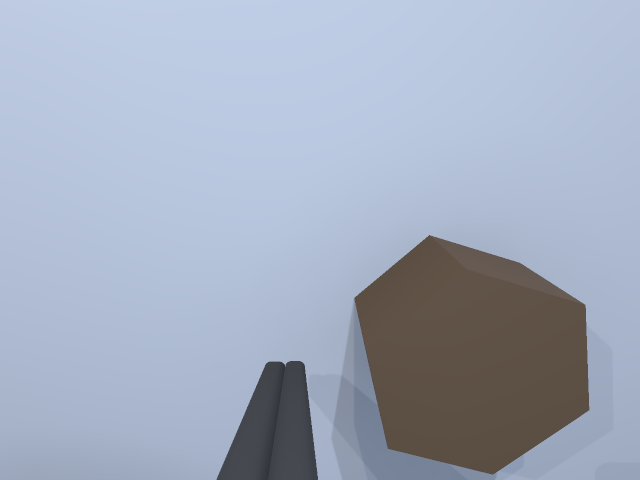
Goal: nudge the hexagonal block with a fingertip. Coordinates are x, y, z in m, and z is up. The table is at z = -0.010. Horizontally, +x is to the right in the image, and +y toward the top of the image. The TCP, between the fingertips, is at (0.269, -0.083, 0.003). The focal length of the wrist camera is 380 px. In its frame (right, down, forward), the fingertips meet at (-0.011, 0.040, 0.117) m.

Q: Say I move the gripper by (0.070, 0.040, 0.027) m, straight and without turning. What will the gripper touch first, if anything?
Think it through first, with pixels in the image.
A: Path of the gripper's tip: (285, 371) to (600, 283)
Height above the table: 0.013 m to 0.040 m
After 0.021 m, a finger hits the hexagonal block at (371, 365).
Answer: The hexagonal block

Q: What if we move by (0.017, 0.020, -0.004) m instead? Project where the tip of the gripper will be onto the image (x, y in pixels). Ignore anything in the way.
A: (339, 307)

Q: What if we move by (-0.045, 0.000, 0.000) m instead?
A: (136, 372)

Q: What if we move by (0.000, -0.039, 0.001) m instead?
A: (288, 474)

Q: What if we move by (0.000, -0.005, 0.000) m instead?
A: (286, 385)

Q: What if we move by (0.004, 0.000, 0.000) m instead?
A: (298, 371)
